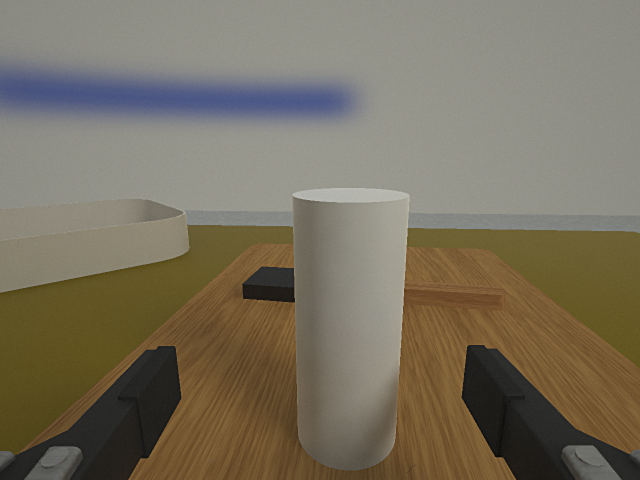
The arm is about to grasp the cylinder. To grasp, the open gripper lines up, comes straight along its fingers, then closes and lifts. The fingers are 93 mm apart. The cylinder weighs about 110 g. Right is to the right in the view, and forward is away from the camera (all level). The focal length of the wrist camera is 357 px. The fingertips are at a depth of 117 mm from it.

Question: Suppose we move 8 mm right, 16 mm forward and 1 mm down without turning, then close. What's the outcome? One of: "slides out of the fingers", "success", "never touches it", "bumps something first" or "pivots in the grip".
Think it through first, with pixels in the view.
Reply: Open fingertips: (219, 348) and (468, 347)
Their height above the table: 40 mm
Way in: clear.
The fingers overlap it by 16 mm from their tips.
Width at the pads: 37 mm
Once gripped, the pads press on it about 15° from head-on.
Weight: about 110 g
Center of mass: (348, 321)
The pads can hold that.
Answer: success

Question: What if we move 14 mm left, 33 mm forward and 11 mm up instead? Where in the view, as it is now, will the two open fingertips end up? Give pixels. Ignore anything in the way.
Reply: (174, 300) and (401, 299)

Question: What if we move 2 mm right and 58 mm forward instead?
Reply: (229, 299) and (421, 299)

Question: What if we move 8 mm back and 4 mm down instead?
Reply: (171, 400) and (472, 399)

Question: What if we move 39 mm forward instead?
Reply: (213, 317) and (428, 317)

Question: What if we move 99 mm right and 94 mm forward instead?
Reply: (411, 274) and (572, 273)

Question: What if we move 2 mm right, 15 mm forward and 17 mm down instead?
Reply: (204, 388) and (449, 387)

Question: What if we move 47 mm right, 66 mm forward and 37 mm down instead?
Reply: (322, 358) and (496, 357)

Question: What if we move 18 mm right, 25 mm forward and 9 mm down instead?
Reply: (249, 353) and (481, 353)
